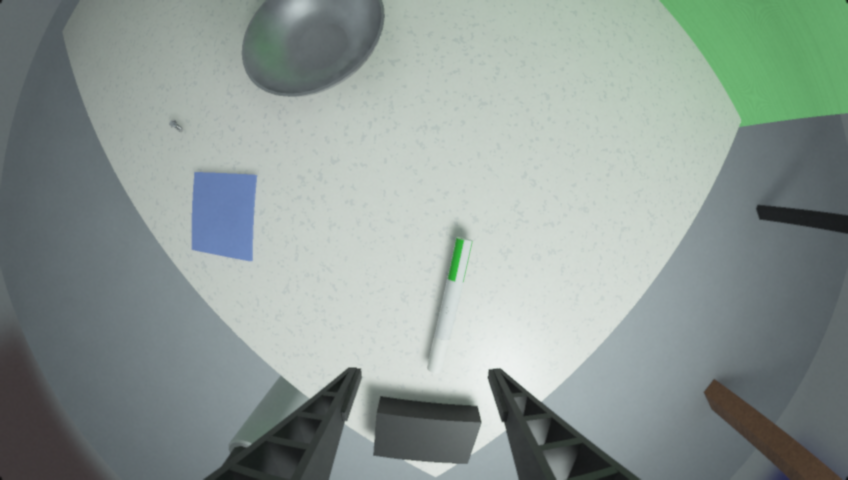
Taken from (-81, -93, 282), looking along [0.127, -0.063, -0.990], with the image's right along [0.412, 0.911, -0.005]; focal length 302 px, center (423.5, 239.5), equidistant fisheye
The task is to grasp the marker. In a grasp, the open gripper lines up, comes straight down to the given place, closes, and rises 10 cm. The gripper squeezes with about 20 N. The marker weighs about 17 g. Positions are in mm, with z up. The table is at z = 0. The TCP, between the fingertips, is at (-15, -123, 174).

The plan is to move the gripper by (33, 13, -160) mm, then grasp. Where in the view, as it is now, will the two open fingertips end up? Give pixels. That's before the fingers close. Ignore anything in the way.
(424, 301) and (480, 301)

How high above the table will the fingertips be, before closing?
14 mm

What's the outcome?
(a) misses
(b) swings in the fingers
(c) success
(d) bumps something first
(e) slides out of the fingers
e

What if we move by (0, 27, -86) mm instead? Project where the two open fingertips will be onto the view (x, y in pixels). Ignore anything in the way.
(421, 289) and (499, 288)

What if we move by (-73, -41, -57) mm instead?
(269, 238) and (351, 238)

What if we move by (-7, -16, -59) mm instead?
(352, 318) and (440, 320)

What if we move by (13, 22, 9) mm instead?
(422, 392) and (549, 384)

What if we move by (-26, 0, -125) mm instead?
(378, 258) and (445, 259)

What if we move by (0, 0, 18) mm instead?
(352, 397) and (494, 398)

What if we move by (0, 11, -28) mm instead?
(391, 336) and (497, 335)
